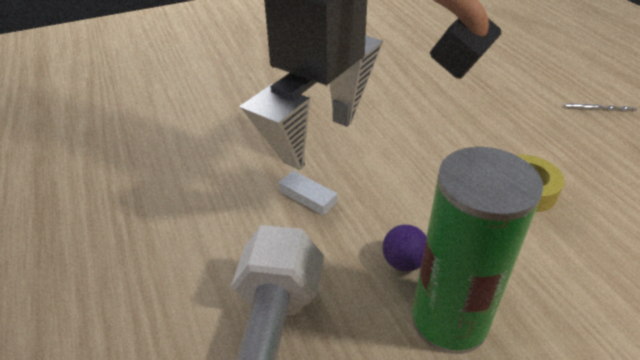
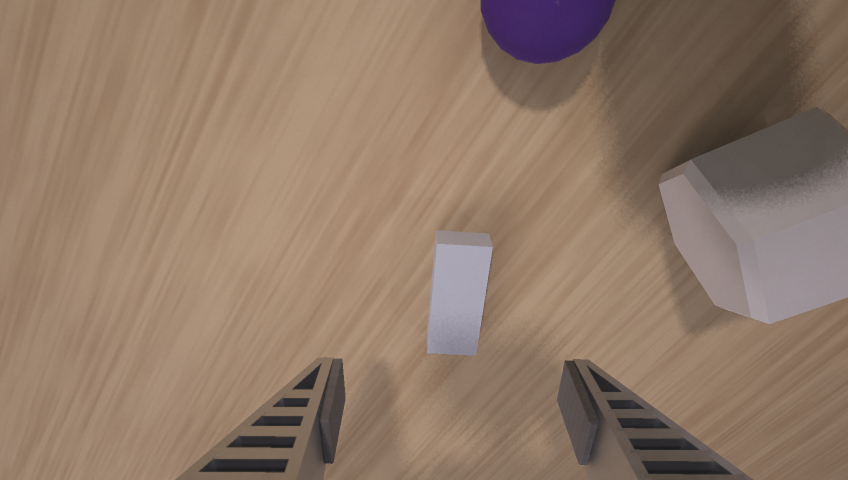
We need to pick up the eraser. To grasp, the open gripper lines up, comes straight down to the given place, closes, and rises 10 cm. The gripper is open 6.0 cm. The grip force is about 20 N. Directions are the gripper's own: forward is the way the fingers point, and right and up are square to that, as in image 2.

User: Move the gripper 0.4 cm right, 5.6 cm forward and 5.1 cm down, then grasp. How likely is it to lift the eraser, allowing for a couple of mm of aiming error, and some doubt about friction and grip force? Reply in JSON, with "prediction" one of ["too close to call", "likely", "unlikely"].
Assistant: {"prediction": "unlikely"}

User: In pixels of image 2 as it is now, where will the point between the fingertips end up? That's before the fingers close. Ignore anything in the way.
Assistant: (449, 374)
